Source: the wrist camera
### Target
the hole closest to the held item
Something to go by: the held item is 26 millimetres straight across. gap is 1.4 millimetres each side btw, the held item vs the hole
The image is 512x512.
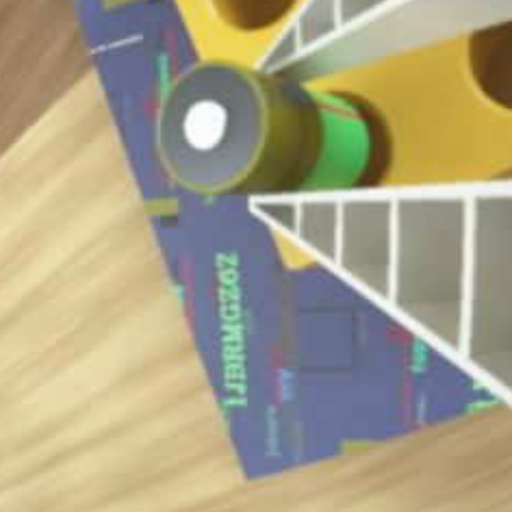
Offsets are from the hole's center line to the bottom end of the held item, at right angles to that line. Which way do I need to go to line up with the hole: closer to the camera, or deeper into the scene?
Closer to the camera.
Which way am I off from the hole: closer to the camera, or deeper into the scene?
Deeper into the scene.
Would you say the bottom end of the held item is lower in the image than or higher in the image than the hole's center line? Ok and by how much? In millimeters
0.5 mm higher
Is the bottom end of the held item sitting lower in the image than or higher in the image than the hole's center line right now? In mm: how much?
0.5 mm higher
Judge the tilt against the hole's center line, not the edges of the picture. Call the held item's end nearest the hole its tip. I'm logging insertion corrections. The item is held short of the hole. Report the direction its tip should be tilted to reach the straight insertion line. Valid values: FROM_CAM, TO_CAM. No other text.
FROM_CAM
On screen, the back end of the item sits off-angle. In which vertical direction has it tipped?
Down
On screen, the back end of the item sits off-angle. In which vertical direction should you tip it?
Up
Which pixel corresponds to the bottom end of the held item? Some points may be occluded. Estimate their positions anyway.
[321, 147]
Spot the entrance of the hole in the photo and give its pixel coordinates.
[332, 152]
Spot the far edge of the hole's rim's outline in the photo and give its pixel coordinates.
[283, 137]
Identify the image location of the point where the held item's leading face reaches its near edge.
[366, 162]
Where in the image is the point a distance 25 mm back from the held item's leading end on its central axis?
[272, 137]
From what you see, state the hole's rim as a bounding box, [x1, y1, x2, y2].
[281, 97, 386, 208]
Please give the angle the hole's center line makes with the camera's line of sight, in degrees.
20
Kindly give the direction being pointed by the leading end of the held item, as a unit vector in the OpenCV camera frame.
[0.59, 0.00, 0.81]
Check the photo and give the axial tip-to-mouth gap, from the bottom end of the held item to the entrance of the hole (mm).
3.1
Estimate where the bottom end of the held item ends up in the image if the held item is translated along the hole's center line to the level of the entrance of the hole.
[325, 148]
